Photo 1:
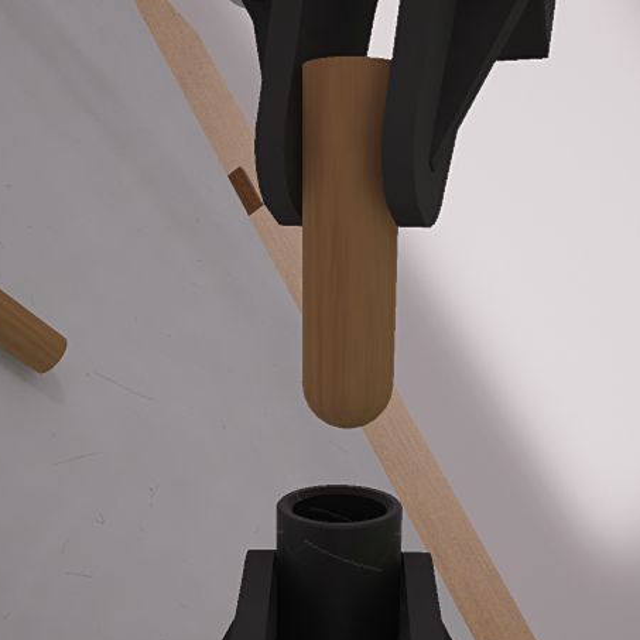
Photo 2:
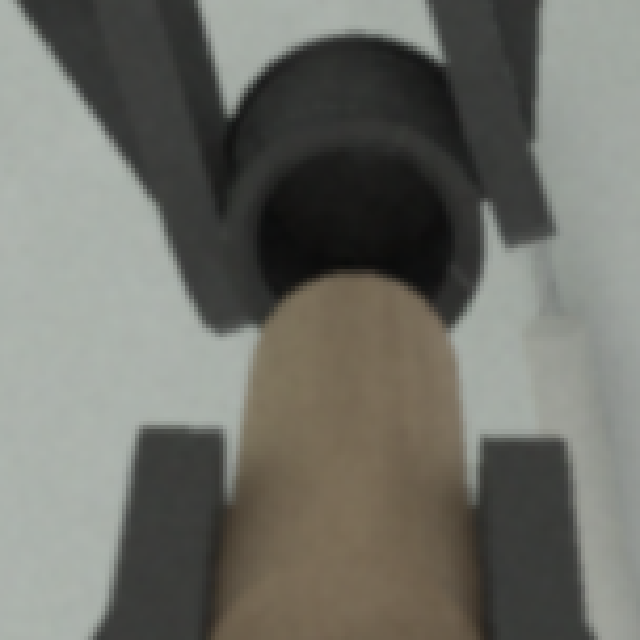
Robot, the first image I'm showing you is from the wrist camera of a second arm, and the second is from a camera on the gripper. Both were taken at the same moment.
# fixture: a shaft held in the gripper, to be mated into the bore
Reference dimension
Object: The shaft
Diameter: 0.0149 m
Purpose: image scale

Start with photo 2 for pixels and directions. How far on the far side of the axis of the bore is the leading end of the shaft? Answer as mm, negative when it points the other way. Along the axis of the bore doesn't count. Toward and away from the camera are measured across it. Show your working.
Photo 2: tip at (355, 347), bore at (354, 246)
Photo 1: tip at (347, 426), bore at (339, 503)
Let g be the gap along the axis, d the offset away from photo 2's camera, and s the offset to the right in photo 2
s ≈ 0.2 mm
In photo 2 it looks 7.4 mm out along the axis: 0.28 g + 0.96 d = 7.4
In photo 1 it looks 12.7 mm out along the axis: 0.94 g + 0.32 d + 0.11 s = 12.7
Solving: g = 12.1 mm, d = 4.2 mm
So: +4.2
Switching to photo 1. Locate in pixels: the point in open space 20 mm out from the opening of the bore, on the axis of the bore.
(340, 383)
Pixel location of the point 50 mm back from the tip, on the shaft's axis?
(352, 103)
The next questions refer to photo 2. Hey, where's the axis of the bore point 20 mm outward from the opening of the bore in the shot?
(353, 328)
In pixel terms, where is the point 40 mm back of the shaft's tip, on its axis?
(348, 569)
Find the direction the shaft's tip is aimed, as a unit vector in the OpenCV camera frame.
[0.01, -0.23, 0.97]
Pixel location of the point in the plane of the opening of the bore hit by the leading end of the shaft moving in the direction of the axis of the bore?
(355, 297)
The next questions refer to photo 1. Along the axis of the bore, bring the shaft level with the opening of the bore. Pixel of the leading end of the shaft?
(346, 495)
